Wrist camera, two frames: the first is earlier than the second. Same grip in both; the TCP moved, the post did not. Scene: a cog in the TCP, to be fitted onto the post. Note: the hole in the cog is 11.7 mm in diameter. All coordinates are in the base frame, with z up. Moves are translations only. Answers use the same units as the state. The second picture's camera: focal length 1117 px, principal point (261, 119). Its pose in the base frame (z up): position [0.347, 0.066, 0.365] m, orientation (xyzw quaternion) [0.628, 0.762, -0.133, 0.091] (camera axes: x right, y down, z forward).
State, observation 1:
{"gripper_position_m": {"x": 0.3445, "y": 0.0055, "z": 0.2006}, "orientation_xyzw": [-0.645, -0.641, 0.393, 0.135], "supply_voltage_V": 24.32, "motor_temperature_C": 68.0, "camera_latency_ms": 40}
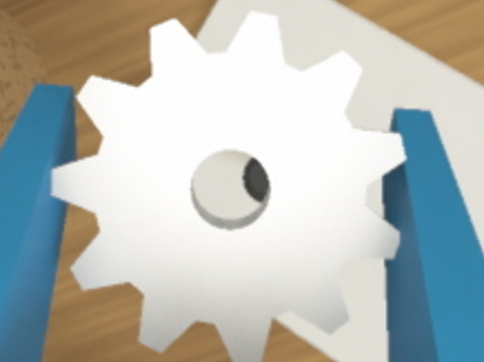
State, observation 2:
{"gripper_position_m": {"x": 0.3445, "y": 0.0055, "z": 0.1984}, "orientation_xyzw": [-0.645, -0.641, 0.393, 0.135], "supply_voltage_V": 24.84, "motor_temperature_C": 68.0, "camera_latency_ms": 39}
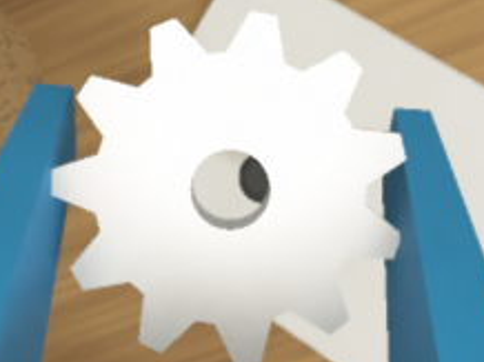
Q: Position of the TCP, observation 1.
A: {"x": 0.3445, "y": 0.0055, "z": 0.2006}
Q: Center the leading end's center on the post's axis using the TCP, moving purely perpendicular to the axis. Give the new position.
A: {"x": 0.3432, "y": 0.0050, "z": 0.1984}
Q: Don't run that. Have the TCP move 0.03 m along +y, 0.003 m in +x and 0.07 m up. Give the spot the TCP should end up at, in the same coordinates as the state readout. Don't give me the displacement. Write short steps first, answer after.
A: Now at {"x": 0.3445, "y": 0.0055, "z": 0.1984}
Move by {"x": 0.0030, "y": 0.0300, "z": 0.0700}
x: 0.3445 + 0.0030 = 0.3475
y: 0.0055 + 0.0300 = 0.0355
z: 0.1984 + 0.0700 = 0.2684
=> {"x": 0.3475, "y": 0.0355, "z": 0.2684}
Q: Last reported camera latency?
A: 39 ms
